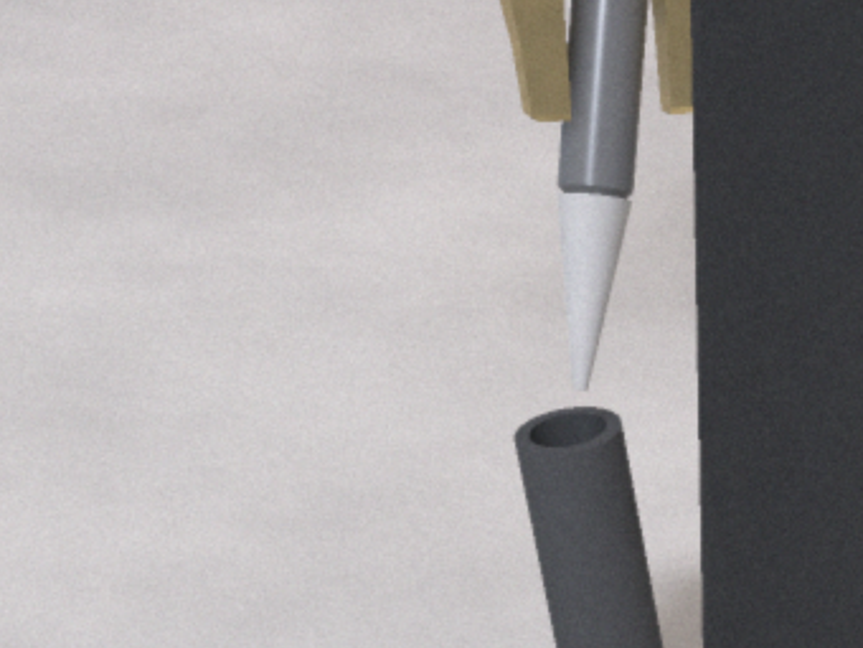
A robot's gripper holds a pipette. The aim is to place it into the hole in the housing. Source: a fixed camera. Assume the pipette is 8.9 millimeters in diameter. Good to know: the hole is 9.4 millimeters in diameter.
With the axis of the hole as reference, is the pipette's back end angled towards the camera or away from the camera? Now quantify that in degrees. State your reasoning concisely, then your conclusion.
If it were straight, the pipette would be seen about 67° from end-on
It's seen about 92° from end-on
Its back end leans 92 - 67 = 25° away from the camera, so its tip points towards the camera
=> Away, 25°
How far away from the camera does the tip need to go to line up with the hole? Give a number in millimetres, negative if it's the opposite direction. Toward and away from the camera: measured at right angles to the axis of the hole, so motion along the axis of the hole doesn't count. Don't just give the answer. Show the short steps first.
Tip at (579, 390), hole at (567, 430)
Gap along the axis ≈ 6.6 mm
Pushed straight in, it lands at (589, 440)
Its miss has a component of 14.4 px towards the camera
Scale that way ≈ 3.45 px/mm
Offset = 14.4 / 3.45 = 4.2 mm
=> 4.2
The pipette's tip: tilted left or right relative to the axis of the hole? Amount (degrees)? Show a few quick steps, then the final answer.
Tip at (579, 390)
30 mm back along its center line: (599, 134)
If it were straight, that would be at (534, 149)
The difference has a component of 68.6 px right
At about 8.69 px/mm, that's 68.6 / 8.69 = 7.9 mm
Its back end leans asin(7.9 / 30) = 15° that way, so its tip points left
=> Left, 15°
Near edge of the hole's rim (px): (570, 446)
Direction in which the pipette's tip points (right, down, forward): [-0.09, 0.99, 0.08]
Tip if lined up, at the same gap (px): (558, 380)
